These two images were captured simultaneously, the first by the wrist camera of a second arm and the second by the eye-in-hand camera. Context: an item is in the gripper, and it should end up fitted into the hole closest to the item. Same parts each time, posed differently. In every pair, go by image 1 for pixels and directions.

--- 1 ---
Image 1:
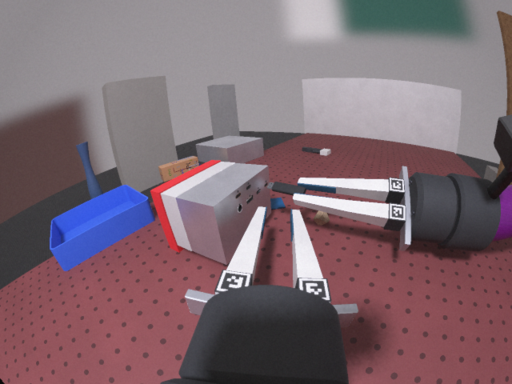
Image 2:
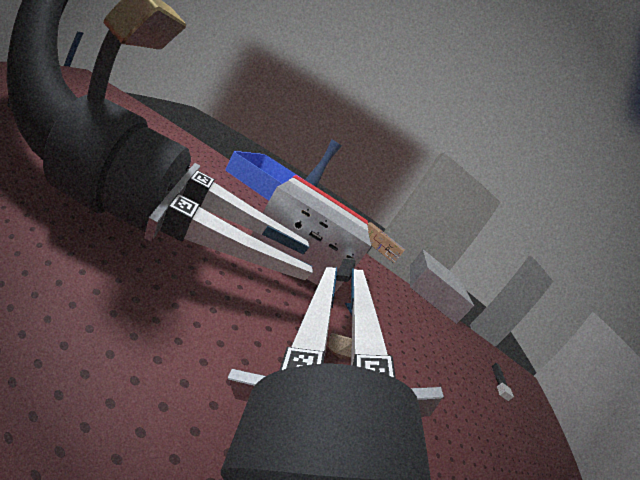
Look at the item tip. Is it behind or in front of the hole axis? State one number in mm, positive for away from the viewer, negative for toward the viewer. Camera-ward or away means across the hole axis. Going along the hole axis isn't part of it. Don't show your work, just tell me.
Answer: 0.0
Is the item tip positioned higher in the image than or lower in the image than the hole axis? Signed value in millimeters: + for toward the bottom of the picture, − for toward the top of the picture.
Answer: 0.0
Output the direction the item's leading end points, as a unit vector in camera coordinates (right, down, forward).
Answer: [-0.80, -0.17, 0.57]
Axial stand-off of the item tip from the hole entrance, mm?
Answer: 3.4 mm

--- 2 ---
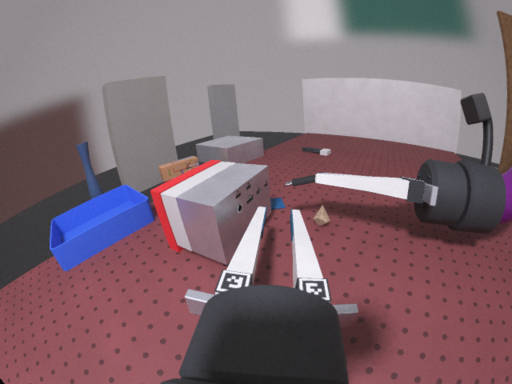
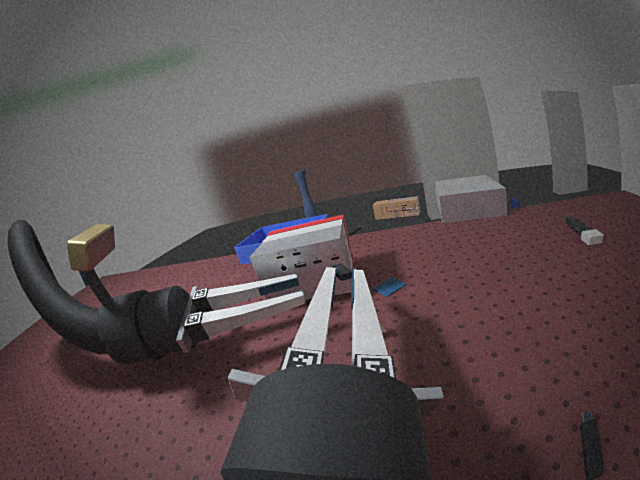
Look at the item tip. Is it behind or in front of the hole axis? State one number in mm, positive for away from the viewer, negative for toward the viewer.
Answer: 0.6
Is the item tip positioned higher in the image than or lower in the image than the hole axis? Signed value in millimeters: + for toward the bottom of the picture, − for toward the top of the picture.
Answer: -3.5
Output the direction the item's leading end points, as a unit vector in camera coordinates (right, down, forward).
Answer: [-0.95, 0.19, 0.26]
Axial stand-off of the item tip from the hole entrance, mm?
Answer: 23.8 mm

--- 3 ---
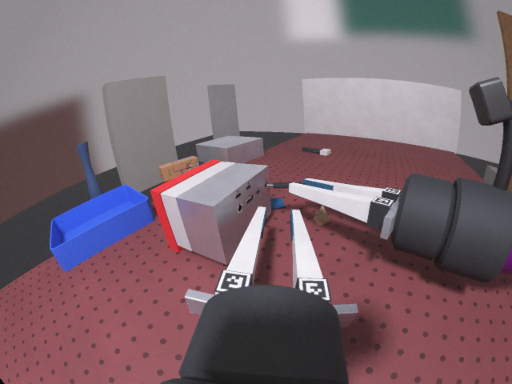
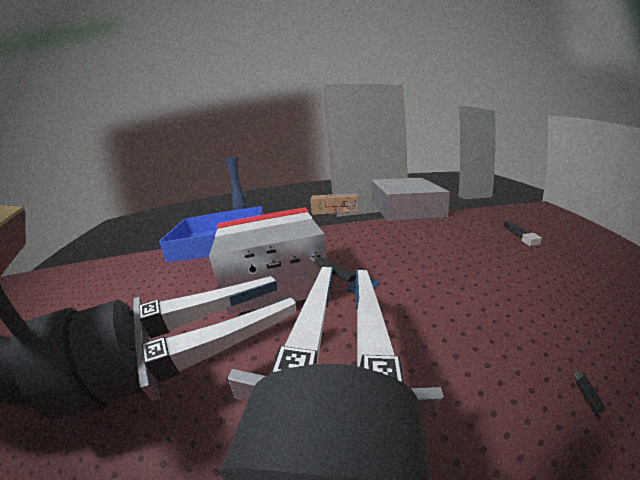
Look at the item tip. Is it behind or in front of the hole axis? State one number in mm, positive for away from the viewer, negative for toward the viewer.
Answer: -3.1
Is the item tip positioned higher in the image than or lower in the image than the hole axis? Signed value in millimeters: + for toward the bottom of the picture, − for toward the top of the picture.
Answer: 0.6
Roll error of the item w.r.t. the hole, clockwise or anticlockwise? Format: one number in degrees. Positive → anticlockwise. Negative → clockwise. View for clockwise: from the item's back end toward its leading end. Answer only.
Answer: -18
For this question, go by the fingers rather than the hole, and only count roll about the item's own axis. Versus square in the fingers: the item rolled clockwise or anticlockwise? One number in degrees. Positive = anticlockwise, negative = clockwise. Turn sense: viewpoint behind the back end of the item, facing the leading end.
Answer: -11
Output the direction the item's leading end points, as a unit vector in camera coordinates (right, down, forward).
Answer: [-1.00, 0.01, -0.02]
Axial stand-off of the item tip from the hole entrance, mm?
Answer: 2.4 mm

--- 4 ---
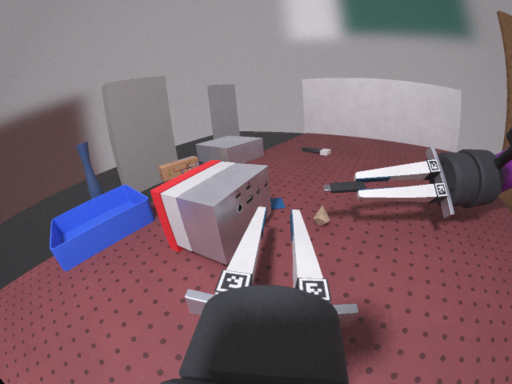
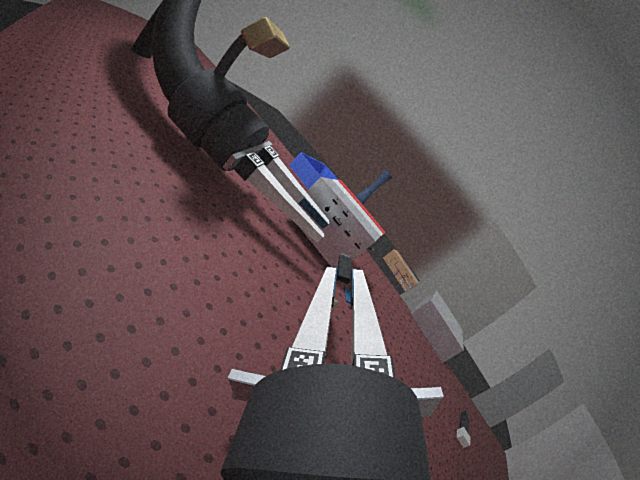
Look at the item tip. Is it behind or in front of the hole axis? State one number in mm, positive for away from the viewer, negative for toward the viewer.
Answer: -1.9
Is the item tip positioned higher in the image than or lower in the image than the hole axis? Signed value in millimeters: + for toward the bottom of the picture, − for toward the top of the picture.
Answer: -3.7
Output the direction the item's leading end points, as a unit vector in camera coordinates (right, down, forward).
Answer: [-0.98, 0.06, 0.20]
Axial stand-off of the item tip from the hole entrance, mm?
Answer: 66.0 mm
